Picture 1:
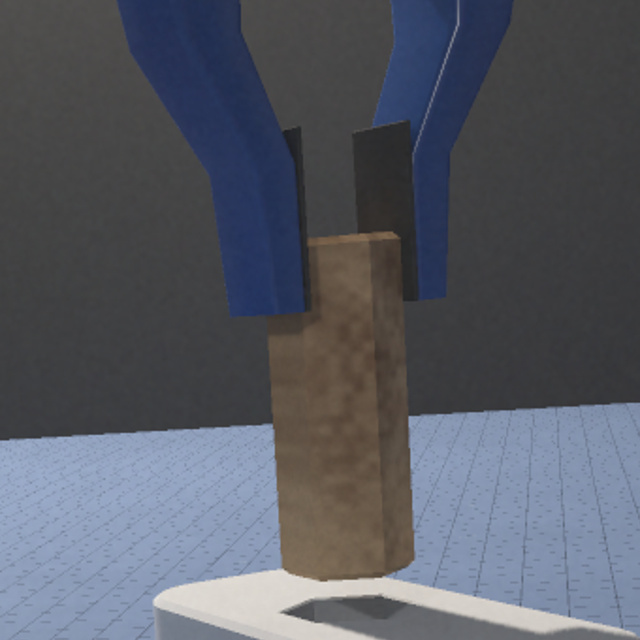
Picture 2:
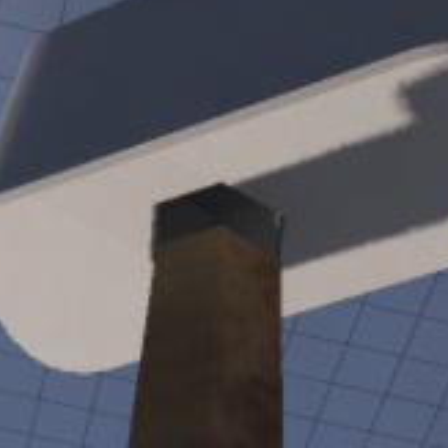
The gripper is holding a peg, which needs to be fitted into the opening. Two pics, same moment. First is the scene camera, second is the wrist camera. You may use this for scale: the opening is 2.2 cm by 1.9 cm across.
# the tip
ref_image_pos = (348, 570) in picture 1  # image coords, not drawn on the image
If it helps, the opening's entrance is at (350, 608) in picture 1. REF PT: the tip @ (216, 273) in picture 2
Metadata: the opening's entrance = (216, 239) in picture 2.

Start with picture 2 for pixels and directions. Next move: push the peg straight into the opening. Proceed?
Yes. It's lined up and straight, so push it straight in.
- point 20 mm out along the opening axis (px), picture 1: (343, 482)
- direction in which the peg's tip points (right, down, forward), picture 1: [0.09, 0.98, 0.18]
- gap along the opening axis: 6.0 mm
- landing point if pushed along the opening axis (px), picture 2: (218, 240)
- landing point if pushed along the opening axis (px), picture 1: (350, 608)
